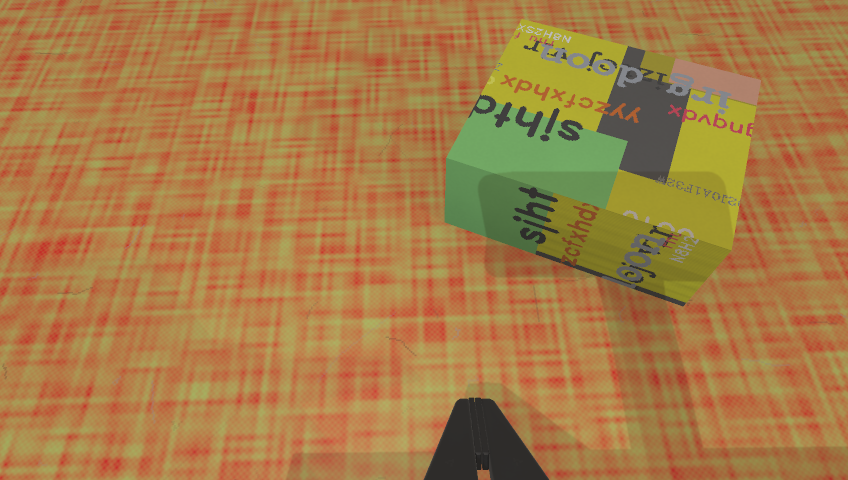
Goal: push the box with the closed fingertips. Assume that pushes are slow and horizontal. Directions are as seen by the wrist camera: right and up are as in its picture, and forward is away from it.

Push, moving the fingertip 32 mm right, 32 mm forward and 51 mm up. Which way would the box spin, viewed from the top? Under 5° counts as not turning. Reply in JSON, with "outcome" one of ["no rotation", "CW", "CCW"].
{"outcome": "no rotation"}
